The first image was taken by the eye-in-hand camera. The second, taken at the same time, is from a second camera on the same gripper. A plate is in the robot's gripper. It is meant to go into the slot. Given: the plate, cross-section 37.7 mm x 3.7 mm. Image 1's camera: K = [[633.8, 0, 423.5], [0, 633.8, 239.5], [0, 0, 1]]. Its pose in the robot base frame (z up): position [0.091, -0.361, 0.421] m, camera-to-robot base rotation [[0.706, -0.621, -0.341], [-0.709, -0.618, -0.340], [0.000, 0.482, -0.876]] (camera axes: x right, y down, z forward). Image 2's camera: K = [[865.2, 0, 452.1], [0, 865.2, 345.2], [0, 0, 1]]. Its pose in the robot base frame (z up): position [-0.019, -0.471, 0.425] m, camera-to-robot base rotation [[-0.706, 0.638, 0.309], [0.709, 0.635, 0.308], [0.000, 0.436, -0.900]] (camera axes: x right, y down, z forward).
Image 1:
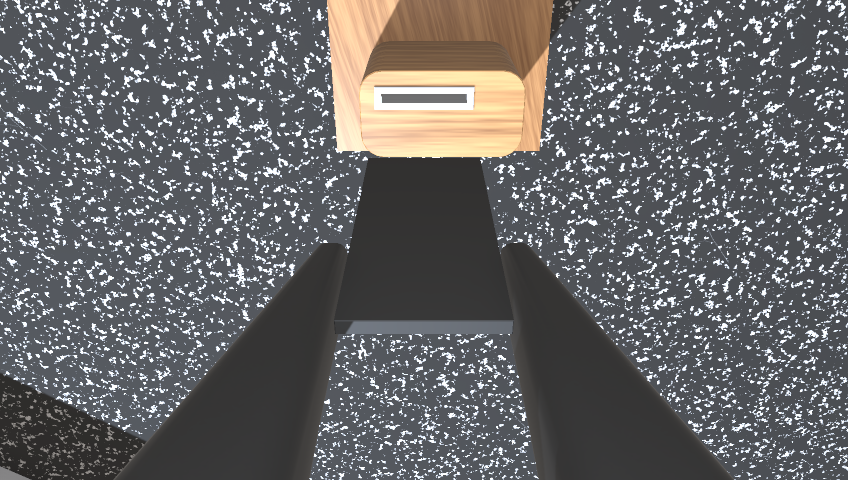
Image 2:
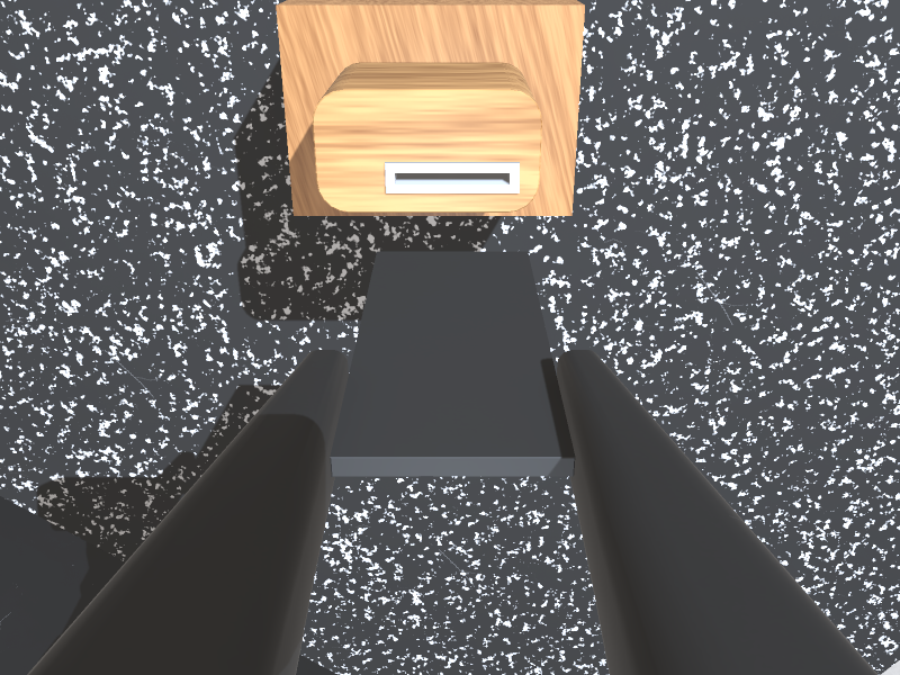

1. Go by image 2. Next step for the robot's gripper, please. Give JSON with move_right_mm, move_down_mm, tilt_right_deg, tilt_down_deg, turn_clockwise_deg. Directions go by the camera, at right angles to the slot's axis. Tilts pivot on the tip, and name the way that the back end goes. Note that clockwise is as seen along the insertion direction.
{"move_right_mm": 0.0, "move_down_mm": 0.0, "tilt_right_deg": 0, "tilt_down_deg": 0, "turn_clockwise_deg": 0}
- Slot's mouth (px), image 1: x=424, y=98
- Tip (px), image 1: x=424, y=162
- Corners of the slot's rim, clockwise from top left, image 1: x=381, y=94, x=467, y=94, x=466, y=103, x=381, y=103
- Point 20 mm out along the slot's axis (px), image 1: x=424, y=112
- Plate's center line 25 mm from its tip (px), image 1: x=424, y=193
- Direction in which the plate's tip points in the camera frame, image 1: [0.00, -0.48, 0.88]
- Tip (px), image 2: x=452, y=257
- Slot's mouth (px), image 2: x=452, y=178
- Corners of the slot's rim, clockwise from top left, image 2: x=394, y=172, x=510, y=172, x=509, y=184, x=394, y=184
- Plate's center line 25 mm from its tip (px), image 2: x=452, y=296
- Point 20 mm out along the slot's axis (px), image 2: x=452, y=195
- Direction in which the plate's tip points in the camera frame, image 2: [0.00, -0.44, 0.90]
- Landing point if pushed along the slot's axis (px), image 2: x=452, y=178
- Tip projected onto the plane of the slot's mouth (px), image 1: x=424, y=98
